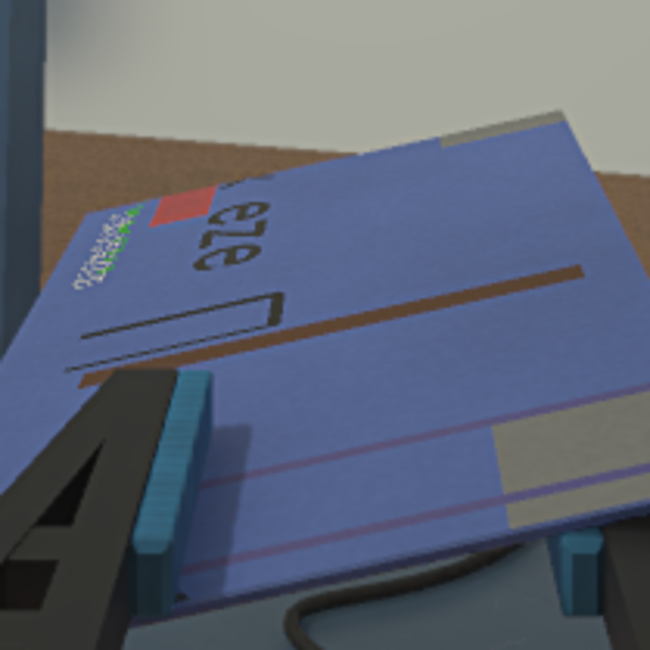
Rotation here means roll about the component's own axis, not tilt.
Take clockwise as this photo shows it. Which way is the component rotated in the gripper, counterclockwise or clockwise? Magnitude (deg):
counterclockwise, 12°

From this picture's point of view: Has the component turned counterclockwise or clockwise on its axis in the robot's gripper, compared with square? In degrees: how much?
counterclockwise, 12°

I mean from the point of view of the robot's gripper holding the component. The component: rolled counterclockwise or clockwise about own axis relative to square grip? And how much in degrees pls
counterclockwise, 12°
